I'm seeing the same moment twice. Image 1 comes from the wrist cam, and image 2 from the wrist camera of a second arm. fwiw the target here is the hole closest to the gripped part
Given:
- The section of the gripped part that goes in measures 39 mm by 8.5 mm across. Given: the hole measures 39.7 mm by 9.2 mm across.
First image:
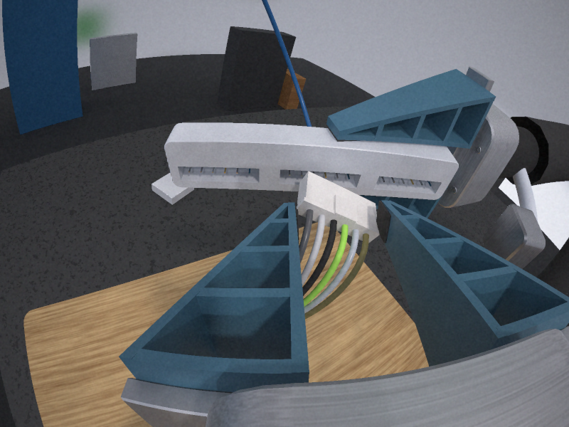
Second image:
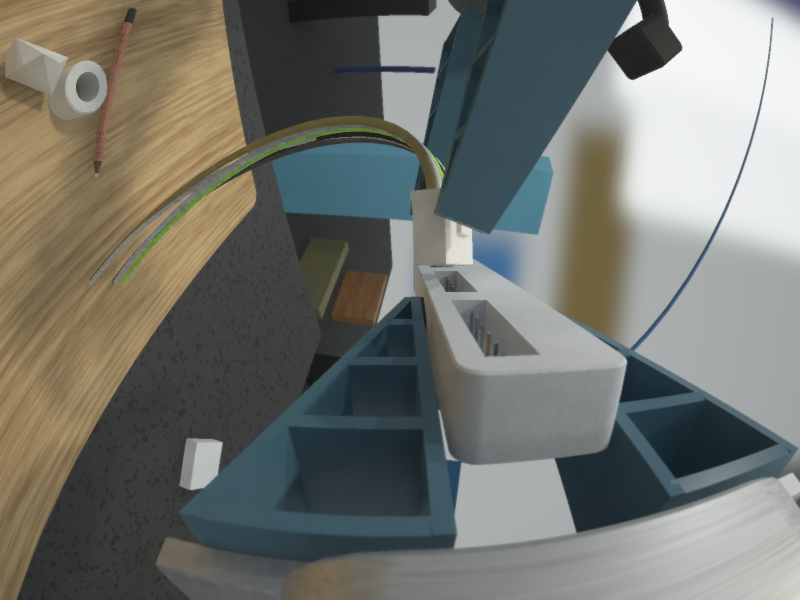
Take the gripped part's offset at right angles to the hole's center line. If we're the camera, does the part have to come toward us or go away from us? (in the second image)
away from us

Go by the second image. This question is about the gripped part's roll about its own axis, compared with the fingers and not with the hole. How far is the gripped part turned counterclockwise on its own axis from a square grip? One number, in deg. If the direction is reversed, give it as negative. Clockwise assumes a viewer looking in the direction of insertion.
-27

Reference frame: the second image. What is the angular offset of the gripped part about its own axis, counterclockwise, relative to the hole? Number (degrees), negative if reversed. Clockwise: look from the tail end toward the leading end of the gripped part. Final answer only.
-21

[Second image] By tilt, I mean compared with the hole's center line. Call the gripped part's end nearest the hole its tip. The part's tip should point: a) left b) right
a

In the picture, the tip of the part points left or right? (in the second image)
right

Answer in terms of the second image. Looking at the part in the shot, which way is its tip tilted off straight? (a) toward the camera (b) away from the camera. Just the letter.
a

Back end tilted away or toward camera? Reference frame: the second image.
away

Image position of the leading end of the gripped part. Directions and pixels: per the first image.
x=339, y=192

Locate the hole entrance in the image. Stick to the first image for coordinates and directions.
x=320, y=179

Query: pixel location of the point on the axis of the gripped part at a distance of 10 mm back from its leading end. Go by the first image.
x=339, y=208

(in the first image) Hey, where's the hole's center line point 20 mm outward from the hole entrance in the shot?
x=325, y=209

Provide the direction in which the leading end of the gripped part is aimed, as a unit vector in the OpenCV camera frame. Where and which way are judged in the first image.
[0.12, -0.76, 0.64]

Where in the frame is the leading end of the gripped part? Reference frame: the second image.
x=447, y=265

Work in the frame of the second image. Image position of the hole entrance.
x=452, y=279

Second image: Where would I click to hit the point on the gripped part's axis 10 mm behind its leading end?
x=446, y=232

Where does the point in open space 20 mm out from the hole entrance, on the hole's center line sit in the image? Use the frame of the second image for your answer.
x=453, y=218

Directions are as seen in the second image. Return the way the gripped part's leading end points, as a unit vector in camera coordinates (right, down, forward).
[0.03, 1.00, 0.08]

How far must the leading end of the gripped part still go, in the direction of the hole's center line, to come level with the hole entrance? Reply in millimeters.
6 mm

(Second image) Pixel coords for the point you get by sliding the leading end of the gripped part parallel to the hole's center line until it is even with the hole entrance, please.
x=447, y=285

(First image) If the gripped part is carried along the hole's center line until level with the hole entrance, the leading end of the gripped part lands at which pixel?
x=337, y=184
